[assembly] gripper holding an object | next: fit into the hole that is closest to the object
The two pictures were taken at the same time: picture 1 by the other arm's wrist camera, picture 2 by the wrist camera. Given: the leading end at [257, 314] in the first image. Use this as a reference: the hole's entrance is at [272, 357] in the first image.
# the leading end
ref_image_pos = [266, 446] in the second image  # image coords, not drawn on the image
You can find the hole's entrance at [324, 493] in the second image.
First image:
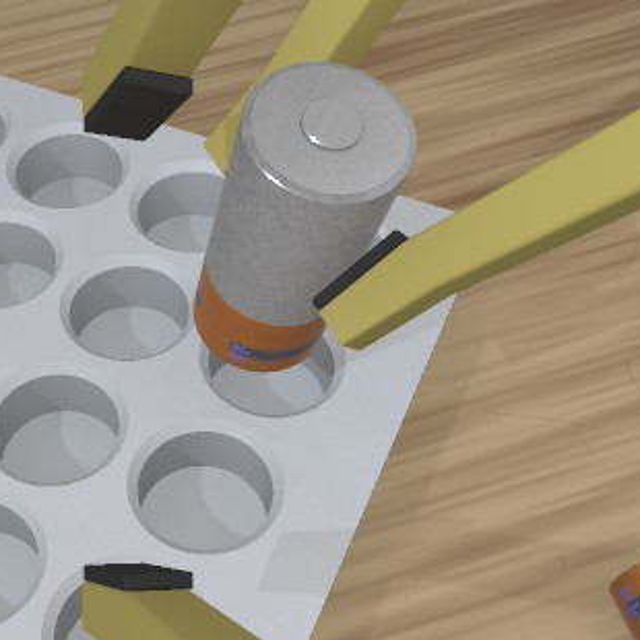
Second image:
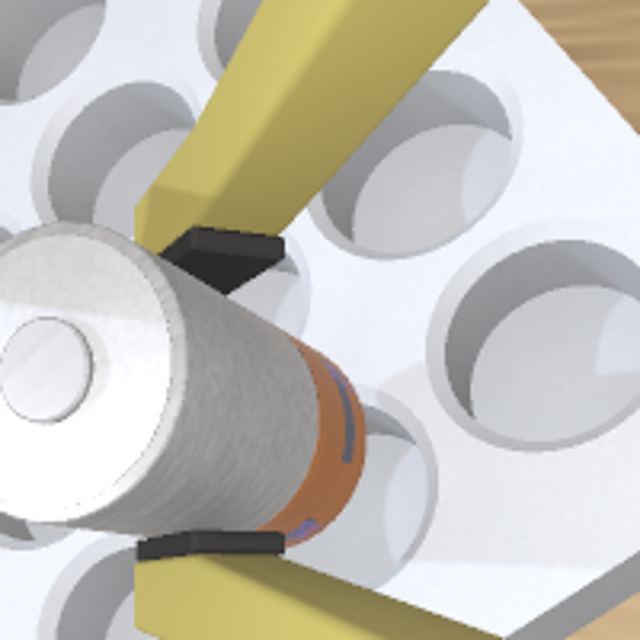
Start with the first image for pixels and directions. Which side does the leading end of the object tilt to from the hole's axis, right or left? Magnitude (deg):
left, 8°
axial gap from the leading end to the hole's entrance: 12.6 mm
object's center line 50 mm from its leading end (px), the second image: [49, 372]
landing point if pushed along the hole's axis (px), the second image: [303, 475]
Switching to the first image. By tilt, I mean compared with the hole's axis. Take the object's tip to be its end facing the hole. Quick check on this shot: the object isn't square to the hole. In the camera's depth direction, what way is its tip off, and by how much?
Away from the camera, 7°
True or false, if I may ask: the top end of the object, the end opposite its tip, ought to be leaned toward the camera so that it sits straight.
False
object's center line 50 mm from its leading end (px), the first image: [330, 128]
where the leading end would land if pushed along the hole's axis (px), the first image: [252, 354]
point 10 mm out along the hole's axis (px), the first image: [277, 325]
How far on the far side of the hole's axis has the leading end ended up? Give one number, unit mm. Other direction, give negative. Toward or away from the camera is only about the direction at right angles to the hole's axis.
0.0
